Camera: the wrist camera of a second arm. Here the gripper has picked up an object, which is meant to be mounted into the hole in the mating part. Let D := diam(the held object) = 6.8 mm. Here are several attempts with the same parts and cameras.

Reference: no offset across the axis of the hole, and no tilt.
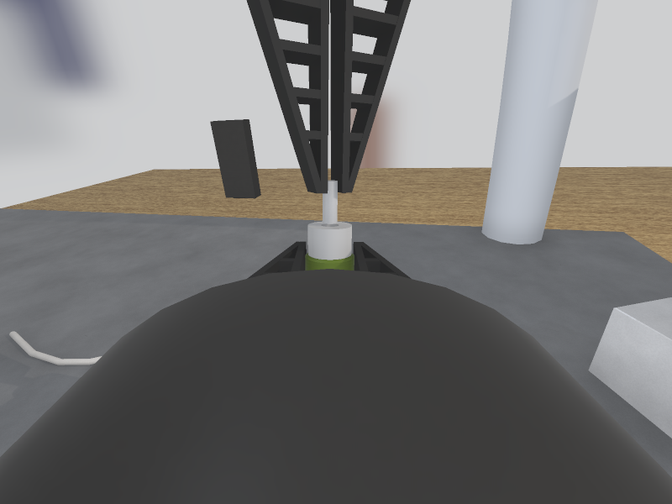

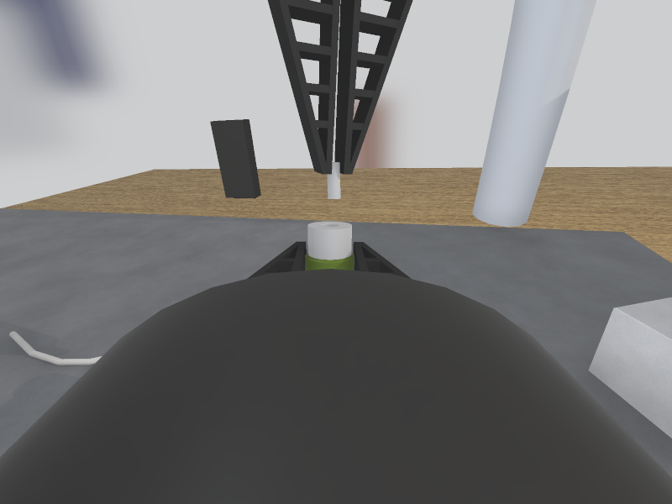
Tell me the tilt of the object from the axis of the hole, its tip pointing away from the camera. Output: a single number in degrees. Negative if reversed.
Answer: -5
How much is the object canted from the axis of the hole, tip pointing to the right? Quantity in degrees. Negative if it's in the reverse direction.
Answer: 2
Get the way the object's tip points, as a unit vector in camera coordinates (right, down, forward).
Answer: [0.03, 0.98, 0.18]
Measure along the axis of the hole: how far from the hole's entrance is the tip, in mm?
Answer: 9.3 mm

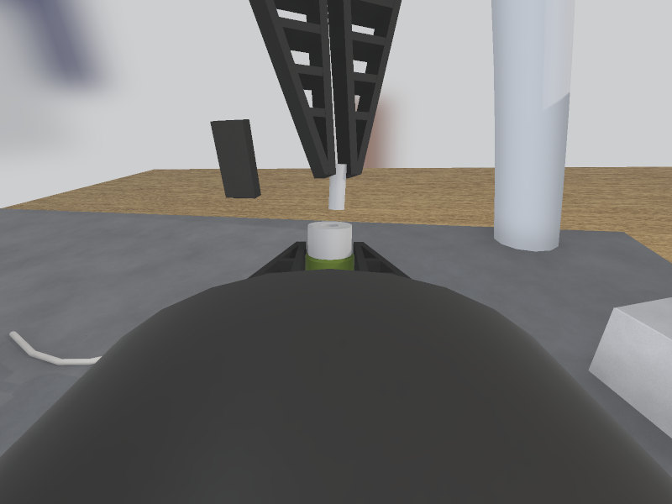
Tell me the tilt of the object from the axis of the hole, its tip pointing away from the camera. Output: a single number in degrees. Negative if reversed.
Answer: 1
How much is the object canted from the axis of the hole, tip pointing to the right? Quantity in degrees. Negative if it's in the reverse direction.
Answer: -2
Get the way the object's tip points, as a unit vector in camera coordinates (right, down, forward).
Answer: [-0.05, 0.96, 0.28]
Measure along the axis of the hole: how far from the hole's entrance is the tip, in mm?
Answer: 8.4 mm

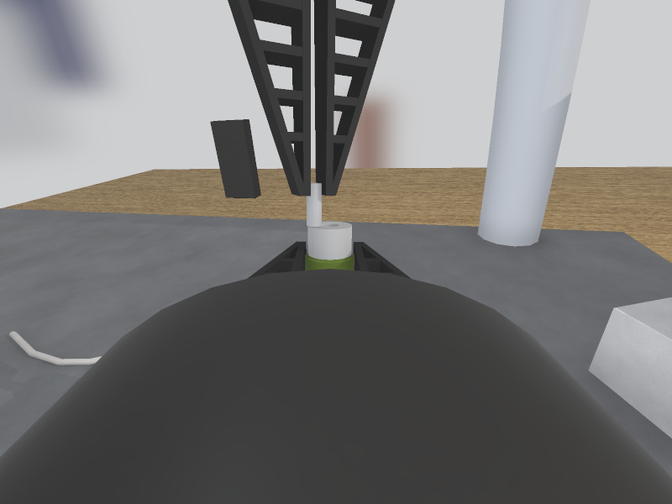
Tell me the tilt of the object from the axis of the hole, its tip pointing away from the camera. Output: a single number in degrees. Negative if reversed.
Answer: -1
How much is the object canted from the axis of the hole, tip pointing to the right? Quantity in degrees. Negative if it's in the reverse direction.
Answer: 0
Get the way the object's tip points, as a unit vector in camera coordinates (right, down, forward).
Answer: [-0.01, 0.97, 0.25]
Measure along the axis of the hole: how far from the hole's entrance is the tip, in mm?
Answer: 0.2 mm

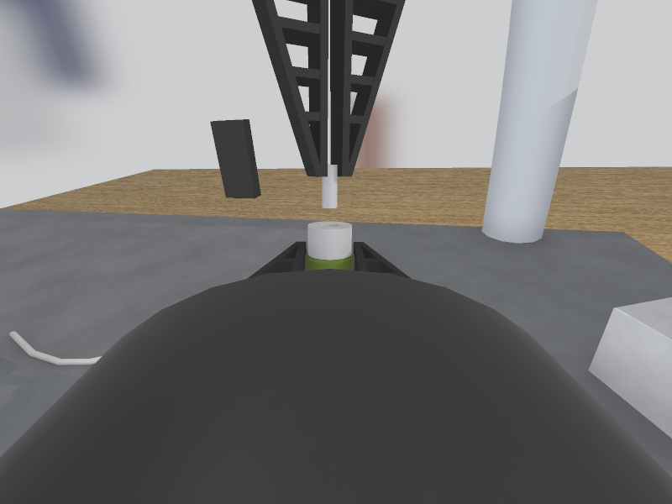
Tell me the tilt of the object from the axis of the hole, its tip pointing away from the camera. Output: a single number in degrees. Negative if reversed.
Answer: 0
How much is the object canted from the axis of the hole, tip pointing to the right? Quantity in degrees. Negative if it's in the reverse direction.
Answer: 0
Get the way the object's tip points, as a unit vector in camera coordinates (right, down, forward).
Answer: [-0.01, 0.96, 0.27]
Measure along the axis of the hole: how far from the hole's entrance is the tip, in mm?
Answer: 8.2 mm

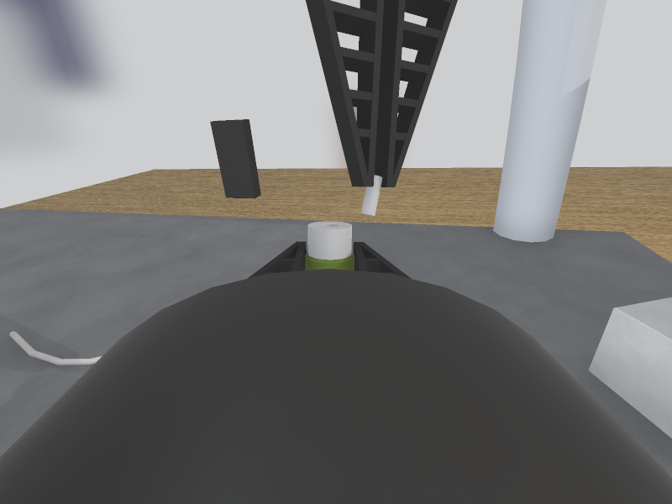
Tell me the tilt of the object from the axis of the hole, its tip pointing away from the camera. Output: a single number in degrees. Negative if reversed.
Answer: -12
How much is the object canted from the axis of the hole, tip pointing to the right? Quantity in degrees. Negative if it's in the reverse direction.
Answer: -10
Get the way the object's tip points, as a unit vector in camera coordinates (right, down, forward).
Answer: [-0.19, 0.98, 0.08]
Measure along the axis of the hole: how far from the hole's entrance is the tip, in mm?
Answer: 3.5 mm

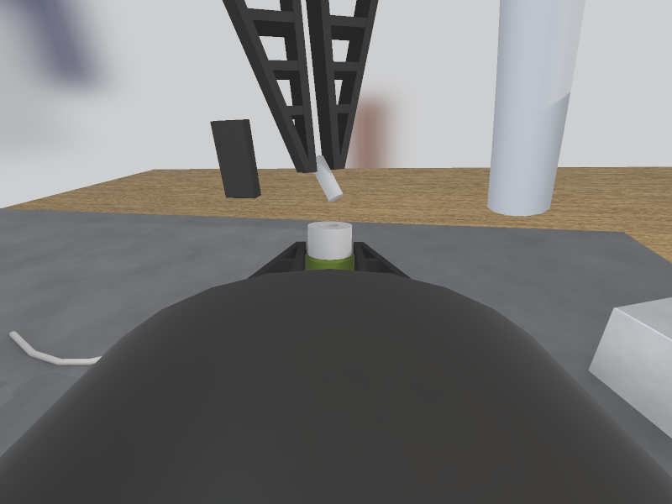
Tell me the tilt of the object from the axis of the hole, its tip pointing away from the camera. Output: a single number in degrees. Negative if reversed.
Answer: -17
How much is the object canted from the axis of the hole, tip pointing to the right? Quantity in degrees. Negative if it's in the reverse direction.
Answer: 28
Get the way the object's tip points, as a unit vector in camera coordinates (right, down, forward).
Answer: [0.46, 0.89, -0.02]
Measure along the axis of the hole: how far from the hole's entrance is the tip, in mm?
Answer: 13.1 mm

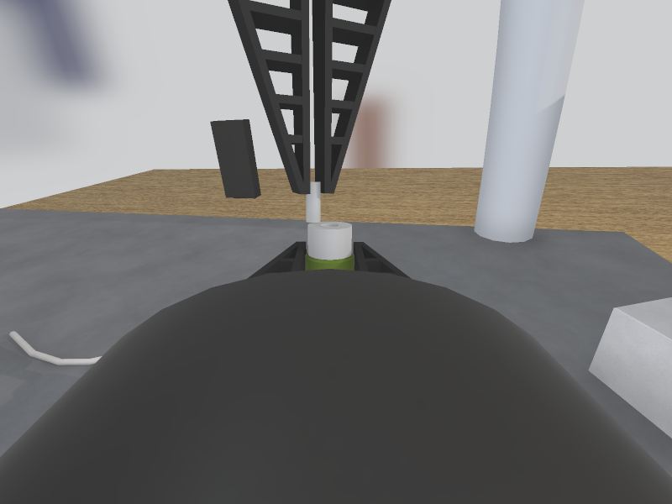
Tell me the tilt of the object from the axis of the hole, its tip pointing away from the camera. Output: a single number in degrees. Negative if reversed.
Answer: -3
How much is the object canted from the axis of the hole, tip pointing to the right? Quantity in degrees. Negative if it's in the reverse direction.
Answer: -1
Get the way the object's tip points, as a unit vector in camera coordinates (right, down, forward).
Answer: [-0.02, 0.98, 0.22]
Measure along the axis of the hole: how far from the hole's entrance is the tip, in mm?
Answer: 0.3 mm
